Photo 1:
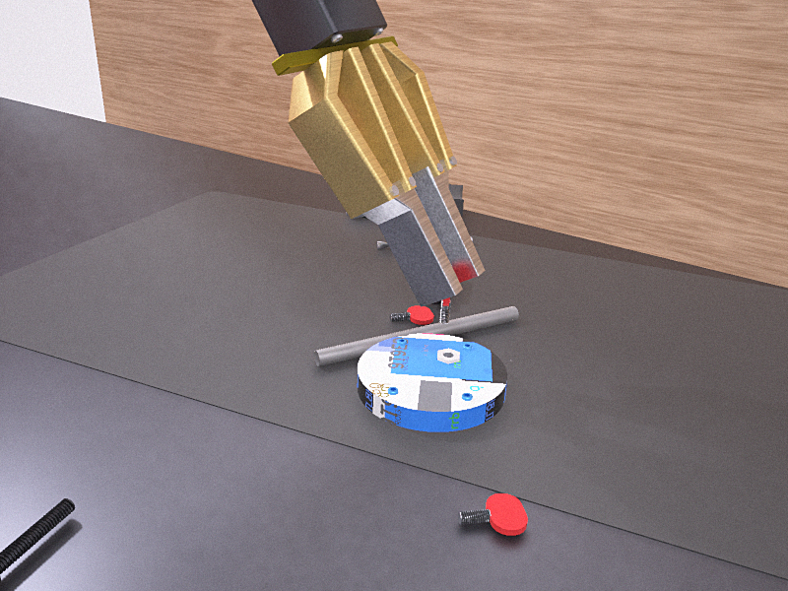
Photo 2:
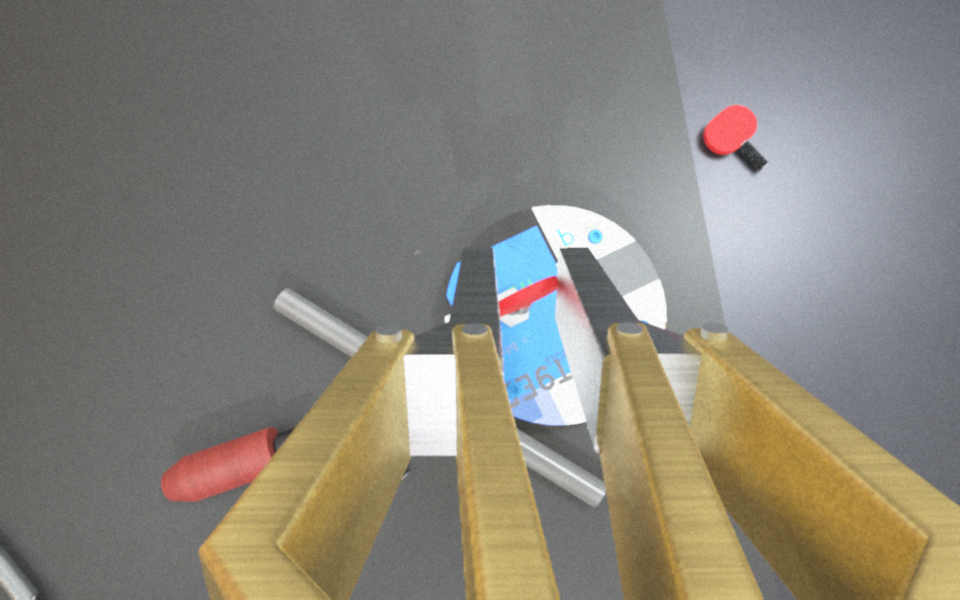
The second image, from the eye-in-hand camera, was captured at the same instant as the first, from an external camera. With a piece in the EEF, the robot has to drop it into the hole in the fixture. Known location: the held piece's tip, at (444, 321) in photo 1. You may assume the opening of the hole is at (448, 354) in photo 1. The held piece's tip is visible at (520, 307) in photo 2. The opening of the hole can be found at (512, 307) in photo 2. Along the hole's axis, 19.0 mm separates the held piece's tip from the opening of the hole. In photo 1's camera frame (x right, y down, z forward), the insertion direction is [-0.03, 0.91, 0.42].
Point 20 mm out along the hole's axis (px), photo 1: (451, 319)
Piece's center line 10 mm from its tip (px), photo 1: (446, 303)
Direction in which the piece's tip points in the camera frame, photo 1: [-0.04, 0.89, 0.45]
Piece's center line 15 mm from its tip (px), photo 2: (524, 299)
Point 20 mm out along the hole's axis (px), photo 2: (514, 298)
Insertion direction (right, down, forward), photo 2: [0.01, 0.15, 0.99]
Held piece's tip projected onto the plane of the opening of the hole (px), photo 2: (518, 314)
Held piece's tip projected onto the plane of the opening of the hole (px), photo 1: (442, 354)

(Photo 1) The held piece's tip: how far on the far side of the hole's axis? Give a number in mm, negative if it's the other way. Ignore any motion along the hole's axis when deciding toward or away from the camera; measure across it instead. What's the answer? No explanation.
-0.7

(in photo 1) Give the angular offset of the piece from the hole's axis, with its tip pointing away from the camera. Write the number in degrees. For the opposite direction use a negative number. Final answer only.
2

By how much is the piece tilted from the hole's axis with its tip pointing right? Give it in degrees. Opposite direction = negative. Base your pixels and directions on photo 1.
-1

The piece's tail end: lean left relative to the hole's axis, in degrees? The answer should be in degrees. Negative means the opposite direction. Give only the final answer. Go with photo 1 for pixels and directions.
-1
